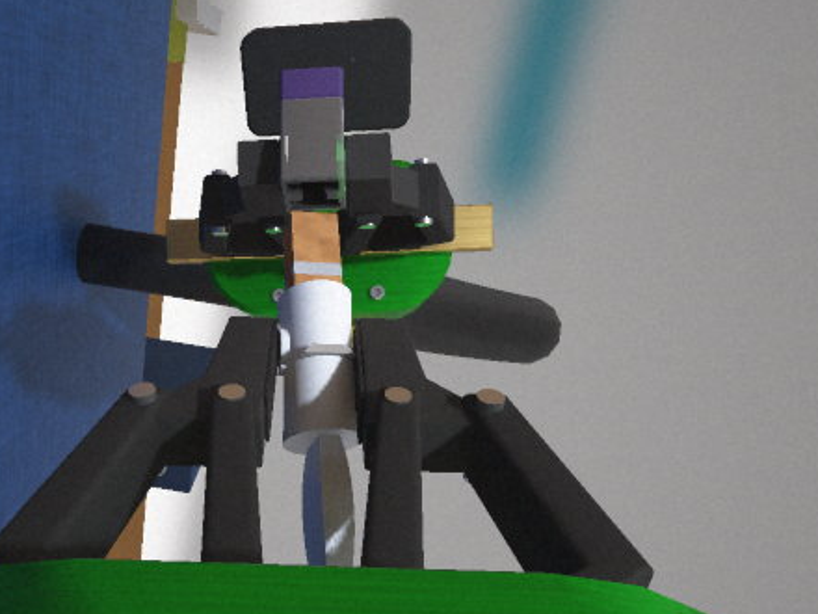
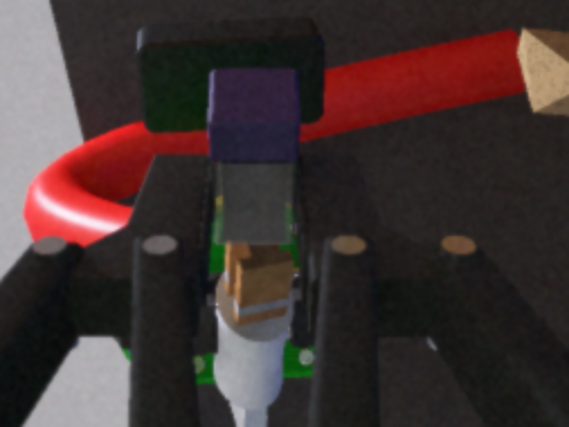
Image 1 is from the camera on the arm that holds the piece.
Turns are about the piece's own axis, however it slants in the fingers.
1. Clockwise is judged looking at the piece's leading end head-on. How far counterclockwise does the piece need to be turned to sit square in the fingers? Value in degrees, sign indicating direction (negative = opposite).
-13
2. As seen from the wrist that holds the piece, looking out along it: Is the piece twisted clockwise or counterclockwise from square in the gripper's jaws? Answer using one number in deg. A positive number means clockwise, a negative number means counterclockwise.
+13
